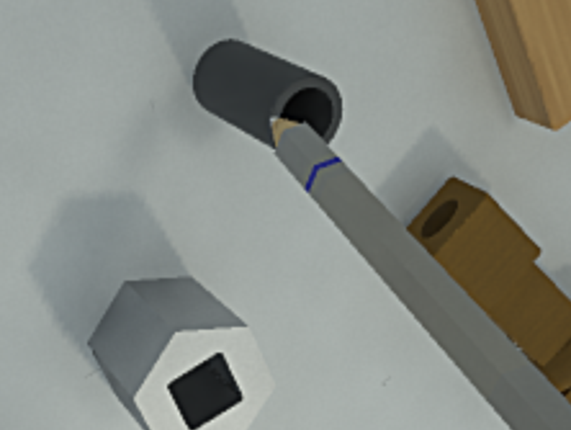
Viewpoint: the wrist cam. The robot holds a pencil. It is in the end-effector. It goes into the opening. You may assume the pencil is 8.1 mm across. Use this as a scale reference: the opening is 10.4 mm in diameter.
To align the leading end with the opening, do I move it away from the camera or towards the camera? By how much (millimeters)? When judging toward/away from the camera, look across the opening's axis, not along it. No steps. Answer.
Away, 8 mm

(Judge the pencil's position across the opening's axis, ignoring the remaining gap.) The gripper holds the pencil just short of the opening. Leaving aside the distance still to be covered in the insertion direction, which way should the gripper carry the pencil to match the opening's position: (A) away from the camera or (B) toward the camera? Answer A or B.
A

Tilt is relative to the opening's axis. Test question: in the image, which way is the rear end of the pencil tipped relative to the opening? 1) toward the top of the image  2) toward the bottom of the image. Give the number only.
2

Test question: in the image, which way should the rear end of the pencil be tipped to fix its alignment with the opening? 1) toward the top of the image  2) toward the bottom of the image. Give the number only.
1
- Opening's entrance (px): [306, 117]
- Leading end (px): [272, 118]
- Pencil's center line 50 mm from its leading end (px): [393, 252]
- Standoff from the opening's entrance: 4 mm
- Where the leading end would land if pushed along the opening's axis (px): [262, 113]
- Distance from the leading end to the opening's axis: 9 mm
